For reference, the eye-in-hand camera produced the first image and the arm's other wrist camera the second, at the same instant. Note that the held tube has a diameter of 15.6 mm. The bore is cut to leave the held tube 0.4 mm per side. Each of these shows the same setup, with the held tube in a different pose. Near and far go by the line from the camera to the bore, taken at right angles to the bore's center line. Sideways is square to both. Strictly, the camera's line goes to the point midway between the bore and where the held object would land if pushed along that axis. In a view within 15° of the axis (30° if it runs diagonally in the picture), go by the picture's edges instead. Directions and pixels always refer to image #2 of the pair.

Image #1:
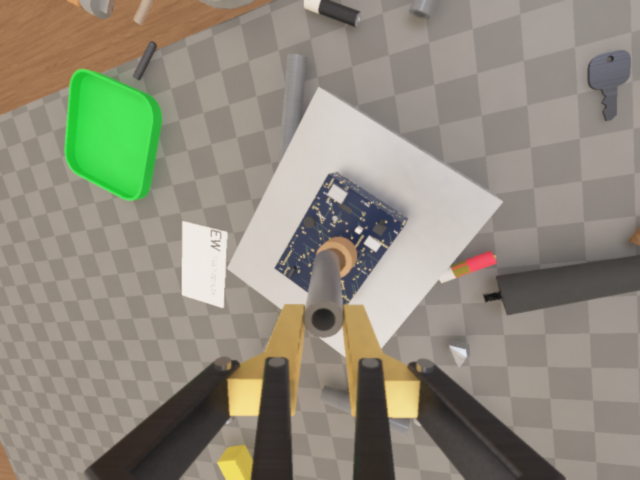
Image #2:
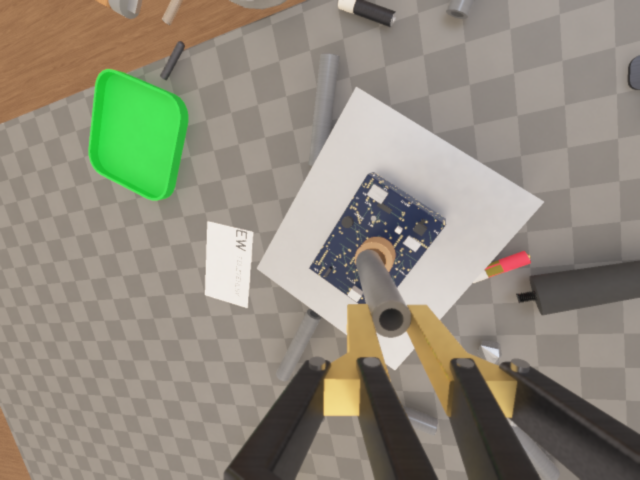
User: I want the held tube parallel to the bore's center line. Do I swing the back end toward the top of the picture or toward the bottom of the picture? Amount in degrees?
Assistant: 3.7° down
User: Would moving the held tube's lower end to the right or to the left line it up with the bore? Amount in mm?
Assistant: 2 mm right
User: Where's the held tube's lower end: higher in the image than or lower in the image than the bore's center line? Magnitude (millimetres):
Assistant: 2 mm higher
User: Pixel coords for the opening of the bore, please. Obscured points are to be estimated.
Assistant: (373, 260)
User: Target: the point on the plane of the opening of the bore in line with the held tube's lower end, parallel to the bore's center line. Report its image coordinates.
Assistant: (370, 257)

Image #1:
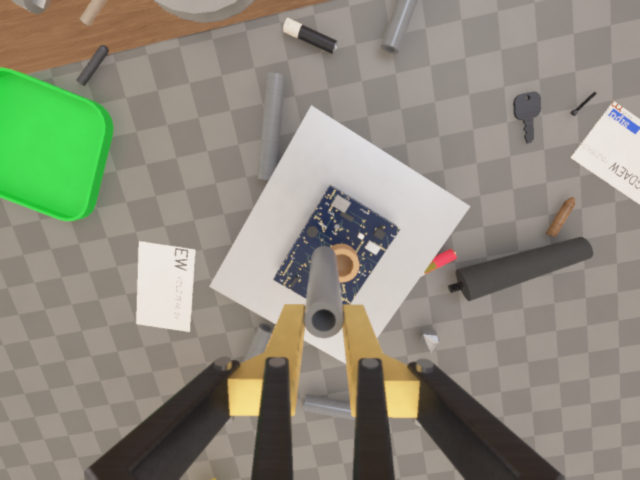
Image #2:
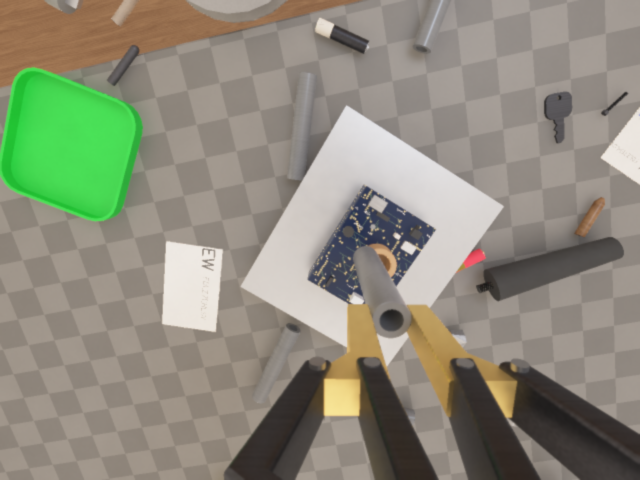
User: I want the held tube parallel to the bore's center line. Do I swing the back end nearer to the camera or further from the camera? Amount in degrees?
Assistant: 1.0° nearer
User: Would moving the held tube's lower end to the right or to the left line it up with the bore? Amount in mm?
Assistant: 6 mm right
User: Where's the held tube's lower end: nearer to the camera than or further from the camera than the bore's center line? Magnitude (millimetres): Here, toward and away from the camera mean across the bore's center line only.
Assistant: 16 mm nearer
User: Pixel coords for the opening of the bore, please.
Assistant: (378, 265)
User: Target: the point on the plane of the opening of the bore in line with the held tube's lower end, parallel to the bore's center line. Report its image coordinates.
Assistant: (362, 249)

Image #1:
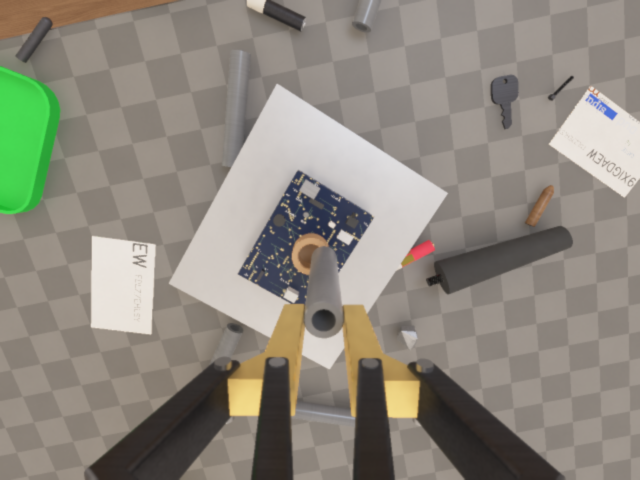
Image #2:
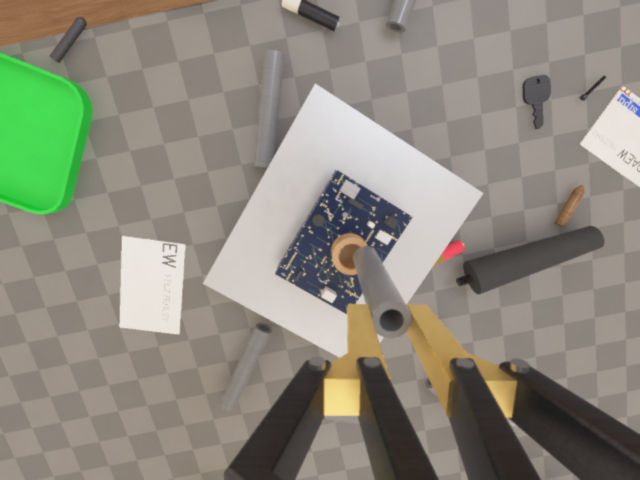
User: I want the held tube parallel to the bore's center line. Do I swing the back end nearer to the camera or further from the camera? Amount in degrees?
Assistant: 0.0°
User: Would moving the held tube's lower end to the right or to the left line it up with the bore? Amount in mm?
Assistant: 7 mm left
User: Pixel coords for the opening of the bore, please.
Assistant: (351, 256)
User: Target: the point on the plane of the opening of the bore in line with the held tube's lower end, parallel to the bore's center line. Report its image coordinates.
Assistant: (364, 256)

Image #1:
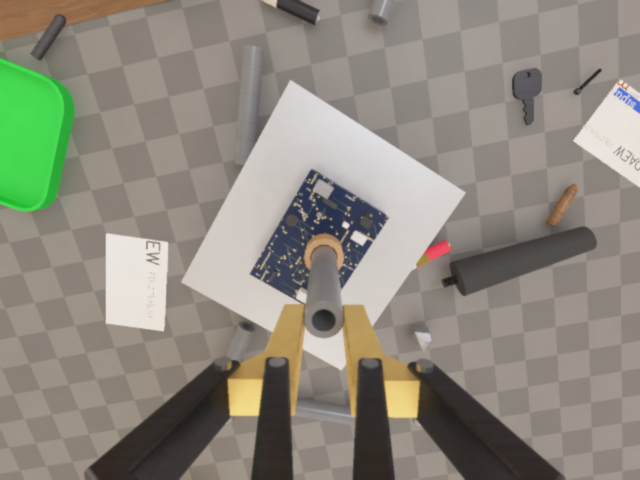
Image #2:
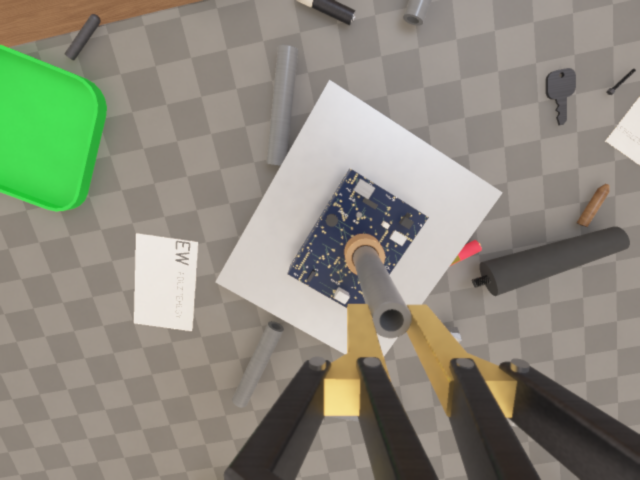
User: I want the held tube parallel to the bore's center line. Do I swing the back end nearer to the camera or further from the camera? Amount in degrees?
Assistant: 0.0°
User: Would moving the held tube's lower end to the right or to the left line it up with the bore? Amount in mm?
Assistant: 0 mm
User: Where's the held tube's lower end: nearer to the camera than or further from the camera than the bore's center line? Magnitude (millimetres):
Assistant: 0 mm
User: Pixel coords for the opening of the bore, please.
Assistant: (365, 257)
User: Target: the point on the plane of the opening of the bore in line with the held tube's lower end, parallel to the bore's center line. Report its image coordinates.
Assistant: (365, 257)

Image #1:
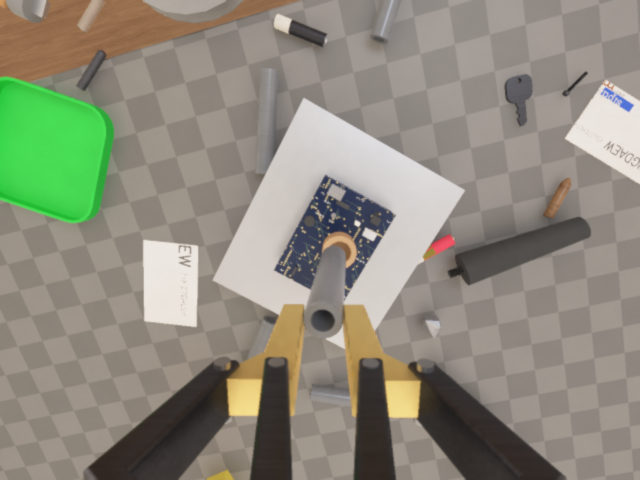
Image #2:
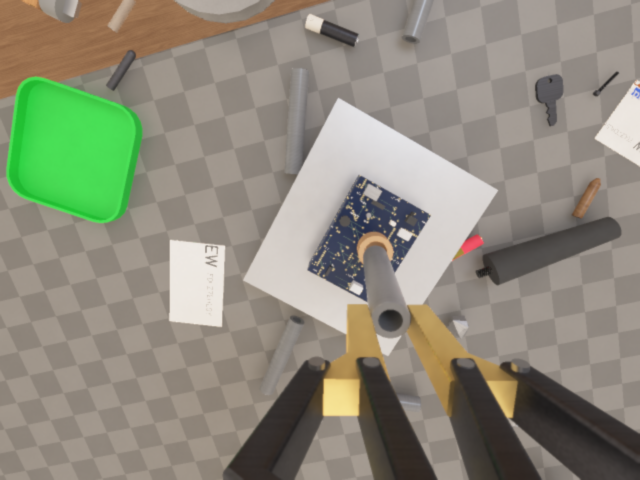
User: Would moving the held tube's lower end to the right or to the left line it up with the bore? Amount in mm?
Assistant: 2 mm right
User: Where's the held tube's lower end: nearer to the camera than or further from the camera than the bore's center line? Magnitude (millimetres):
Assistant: 6 mm nearer
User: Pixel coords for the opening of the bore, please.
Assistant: (375, 252)
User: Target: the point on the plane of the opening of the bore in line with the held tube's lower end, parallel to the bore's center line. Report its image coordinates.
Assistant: (370, 246)
